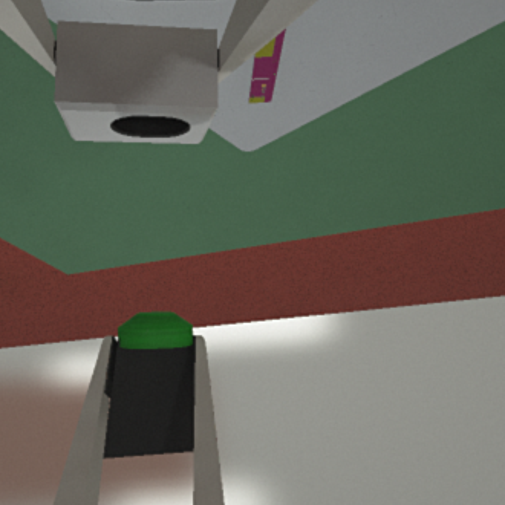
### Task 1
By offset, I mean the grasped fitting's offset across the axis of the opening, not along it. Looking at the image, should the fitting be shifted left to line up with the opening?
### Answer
Yes

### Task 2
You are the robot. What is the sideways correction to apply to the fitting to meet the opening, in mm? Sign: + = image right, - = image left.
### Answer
-2.0 mm
